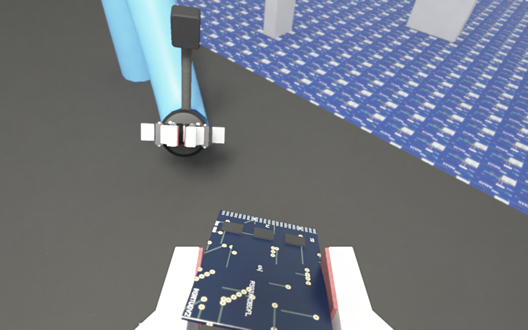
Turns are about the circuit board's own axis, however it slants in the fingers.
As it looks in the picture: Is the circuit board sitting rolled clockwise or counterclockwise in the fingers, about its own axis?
clockwise

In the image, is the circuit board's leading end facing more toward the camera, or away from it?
away

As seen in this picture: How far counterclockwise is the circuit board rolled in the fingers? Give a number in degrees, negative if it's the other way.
-11

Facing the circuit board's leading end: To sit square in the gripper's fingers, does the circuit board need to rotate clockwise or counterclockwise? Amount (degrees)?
clockwise, 11°
